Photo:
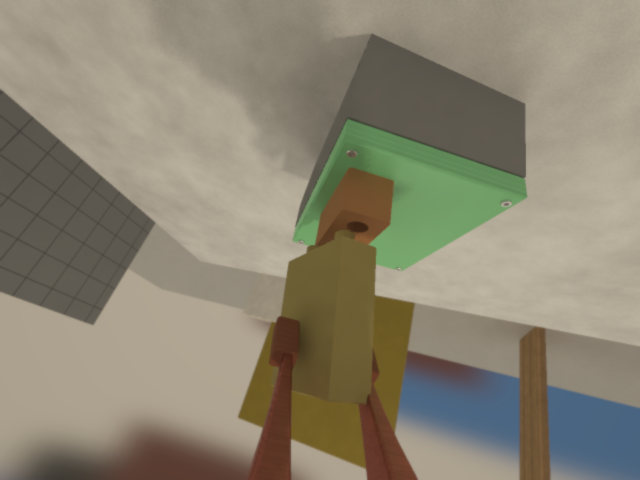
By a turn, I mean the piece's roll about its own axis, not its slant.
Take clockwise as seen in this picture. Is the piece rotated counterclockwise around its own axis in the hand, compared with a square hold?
no
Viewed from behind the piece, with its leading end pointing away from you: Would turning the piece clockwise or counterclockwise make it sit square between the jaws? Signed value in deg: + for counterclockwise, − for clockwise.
+16.6
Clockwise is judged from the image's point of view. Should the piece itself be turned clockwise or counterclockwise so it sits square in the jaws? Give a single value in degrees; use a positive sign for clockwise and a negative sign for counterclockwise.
-16.6
